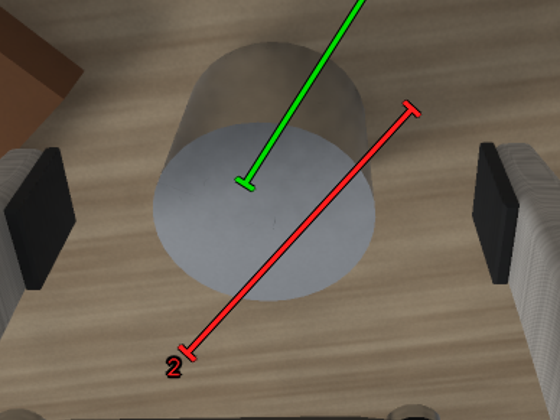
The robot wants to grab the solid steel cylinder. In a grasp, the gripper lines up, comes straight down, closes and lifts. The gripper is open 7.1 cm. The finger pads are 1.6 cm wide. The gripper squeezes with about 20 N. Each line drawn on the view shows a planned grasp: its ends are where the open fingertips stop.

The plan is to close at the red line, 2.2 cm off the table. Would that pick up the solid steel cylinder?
Yes
